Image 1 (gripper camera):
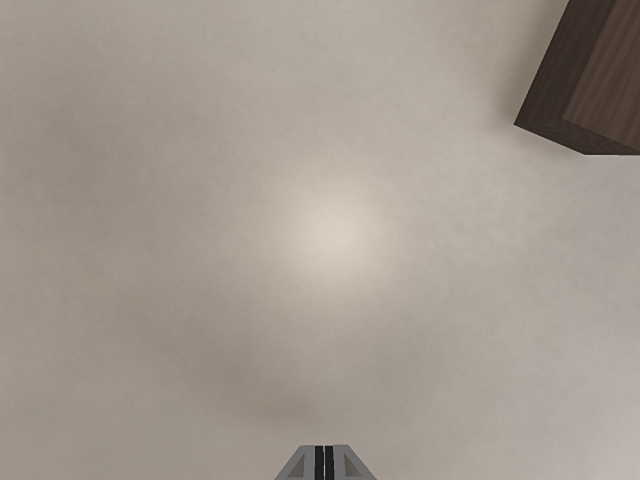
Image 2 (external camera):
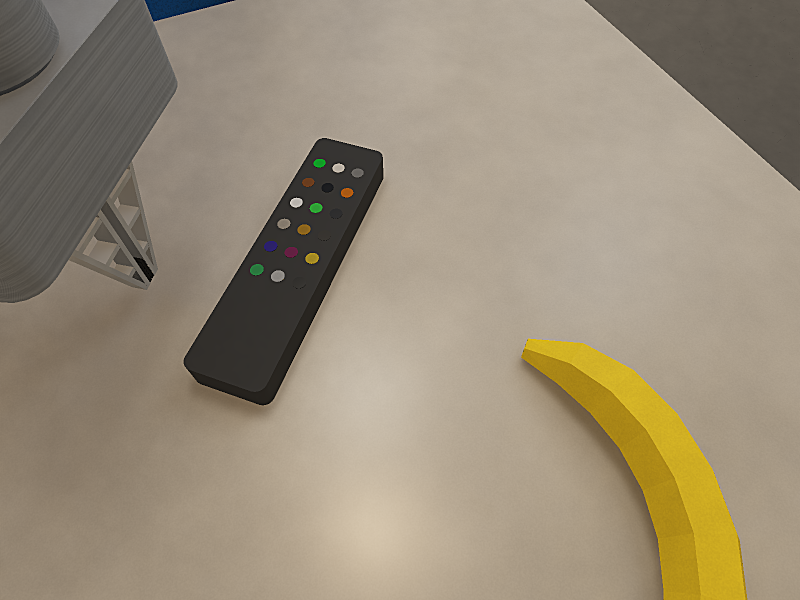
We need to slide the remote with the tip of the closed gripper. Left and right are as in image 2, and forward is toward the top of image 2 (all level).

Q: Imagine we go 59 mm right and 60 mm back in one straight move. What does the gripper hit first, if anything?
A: The remote
